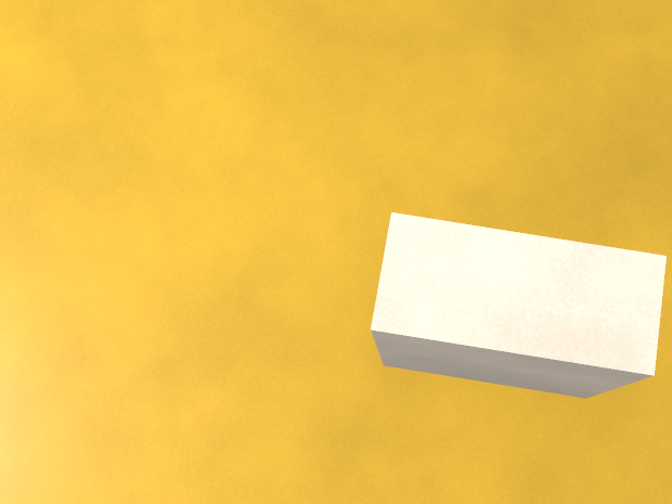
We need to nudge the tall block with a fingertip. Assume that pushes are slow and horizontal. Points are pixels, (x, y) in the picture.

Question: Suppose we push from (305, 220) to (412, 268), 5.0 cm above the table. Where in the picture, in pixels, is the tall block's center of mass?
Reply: (503, 319)

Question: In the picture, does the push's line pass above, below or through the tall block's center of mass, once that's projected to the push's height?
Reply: Through it

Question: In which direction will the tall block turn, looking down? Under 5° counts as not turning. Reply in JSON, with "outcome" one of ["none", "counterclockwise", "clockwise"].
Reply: {"outcome": "none"}
